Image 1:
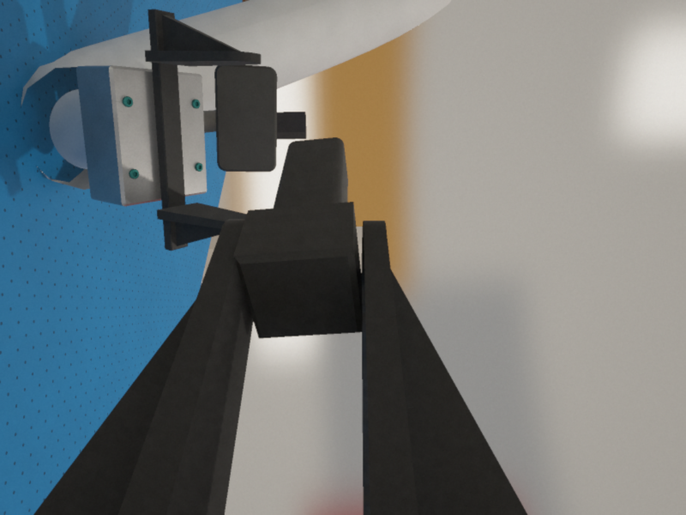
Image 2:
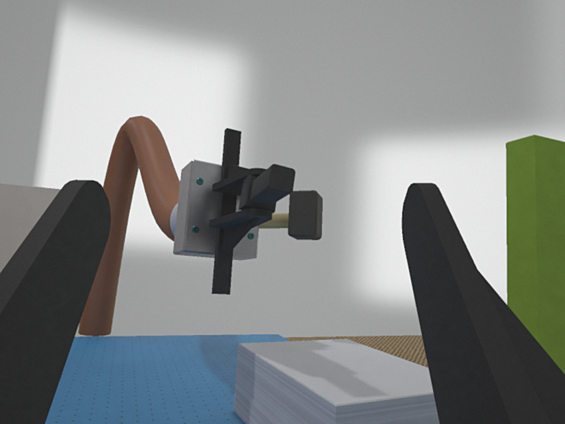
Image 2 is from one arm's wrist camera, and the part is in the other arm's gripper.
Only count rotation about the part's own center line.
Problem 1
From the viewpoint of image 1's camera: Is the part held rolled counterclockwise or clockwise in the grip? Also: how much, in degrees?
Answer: counterclockwise, 6°
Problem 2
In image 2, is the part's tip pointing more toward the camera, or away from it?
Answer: toward
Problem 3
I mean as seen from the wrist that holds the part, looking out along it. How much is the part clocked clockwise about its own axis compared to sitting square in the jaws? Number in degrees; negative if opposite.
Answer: -6
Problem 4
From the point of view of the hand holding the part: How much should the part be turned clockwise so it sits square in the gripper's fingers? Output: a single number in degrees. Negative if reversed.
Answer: 6
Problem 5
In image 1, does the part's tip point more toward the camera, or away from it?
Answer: away
